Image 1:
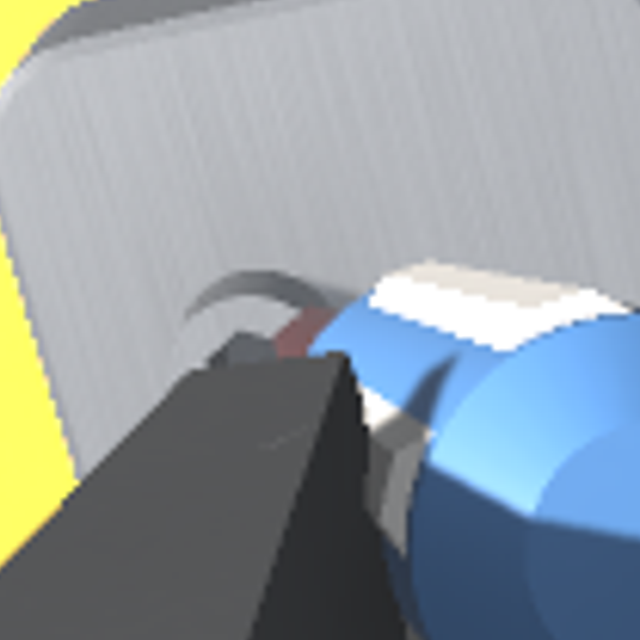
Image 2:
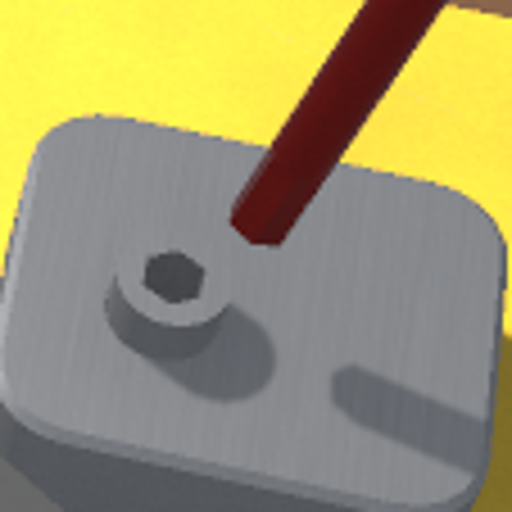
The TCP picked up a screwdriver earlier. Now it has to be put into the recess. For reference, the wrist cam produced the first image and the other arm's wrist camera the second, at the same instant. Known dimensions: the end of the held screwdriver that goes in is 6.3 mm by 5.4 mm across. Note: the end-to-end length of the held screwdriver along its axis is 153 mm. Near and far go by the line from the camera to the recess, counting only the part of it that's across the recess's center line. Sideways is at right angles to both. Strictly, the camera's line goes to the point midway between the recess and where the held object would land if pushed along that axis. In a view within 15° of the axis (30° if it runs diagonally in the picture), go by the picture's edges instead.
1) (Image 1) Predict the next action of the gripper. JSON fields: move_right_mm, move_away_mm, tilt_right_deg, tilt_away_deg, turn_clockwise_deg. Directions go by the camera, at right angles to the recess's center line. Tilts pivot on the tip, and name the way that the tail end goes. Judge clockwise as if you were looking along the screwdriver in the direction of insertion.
{"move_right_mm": -3.6, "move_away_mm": 5.6, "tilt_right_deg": -4, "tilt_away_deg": 18, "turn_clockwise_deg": -5}
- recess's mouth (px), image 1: (252, 374)
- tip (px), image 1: (317, 350)
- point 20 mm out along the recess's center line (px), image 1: (214, 471)
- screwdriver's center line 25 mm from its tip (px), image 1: (343, 366)
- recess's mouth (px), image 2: (174, 277)
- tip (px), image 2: (254, 227)
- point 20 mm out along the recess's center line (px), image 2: (215, 157)
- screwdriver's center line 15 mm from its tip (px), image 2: (326, 119)
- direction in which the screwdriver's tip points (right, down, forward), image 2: [-0.29, 0.67, 0.68]
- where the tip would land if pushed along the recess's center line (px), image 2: (239, 268)
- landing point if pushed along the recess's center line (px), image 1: (327, 319)

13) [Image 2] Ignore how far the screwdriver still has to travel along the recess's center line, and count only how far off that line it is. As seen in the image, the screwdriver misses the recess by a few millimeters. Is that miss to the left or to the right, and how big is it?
To the right, 5.6 mm

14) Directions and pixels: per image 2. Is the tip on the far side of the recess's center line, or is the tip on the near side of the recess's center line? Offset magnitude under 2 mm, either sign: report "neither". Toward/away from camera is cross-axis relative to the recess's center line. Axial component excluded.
far side
